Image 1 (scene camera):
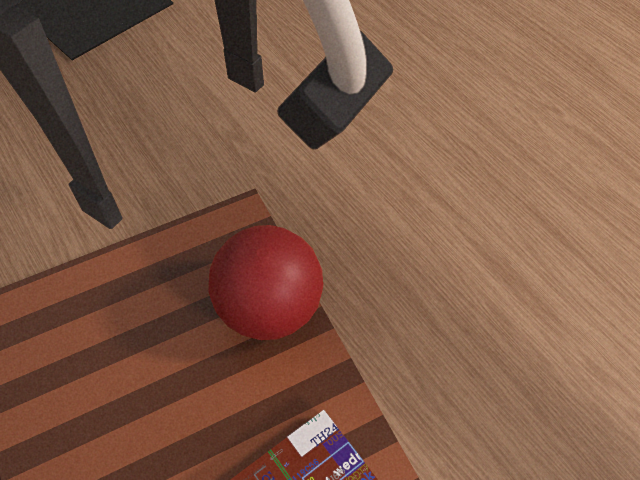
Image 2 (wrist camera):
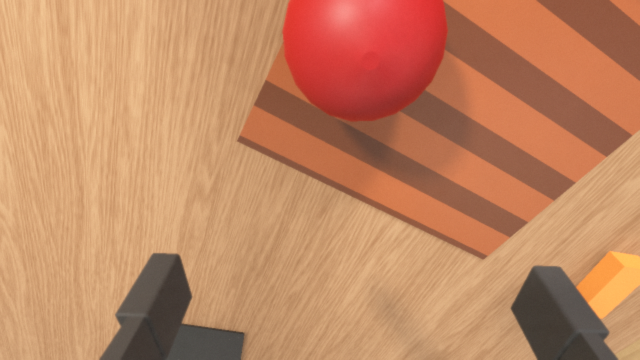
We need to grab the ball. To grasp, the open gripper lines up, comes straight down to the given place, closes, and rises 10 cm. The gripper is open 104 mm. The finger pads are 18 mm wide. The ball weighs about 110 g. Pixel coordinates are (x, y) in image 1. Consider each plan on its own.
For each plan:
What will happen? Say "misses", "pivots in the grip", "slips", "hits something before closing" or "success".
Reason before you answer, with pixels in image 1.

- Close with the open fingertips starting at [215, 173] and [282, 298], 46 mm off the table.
Way in: a finger hits the ball at [280, 286].
Answer: hits something before closing

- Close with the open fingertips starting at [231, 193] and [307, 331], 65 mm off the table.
Way in: clear.
The fingers overlap it by 5 mm from their tips.
They meet a corner or a slope.
That's too steep for friction to hold.
Answer: slips

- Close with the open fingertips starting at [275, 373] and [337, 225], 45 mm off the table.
Way in: clear.
The fingers overlap it by 18 mm from their tips.
They meet a corner or a slope.
That's too steep for friction to hold.
Answer: slips

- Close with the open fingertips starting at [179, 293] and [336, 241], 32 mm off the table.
Way in: clear.
The fingers overlap it by 38 mm from their tips.
Width at the pads: 69 mm
Once gripped, the pads press on it head-on.
Weight: about 110 g
Center of mass: [266, 282], 14 mm horizontally from the middle of where it's gripped
The pads can hold that.
Answer: success
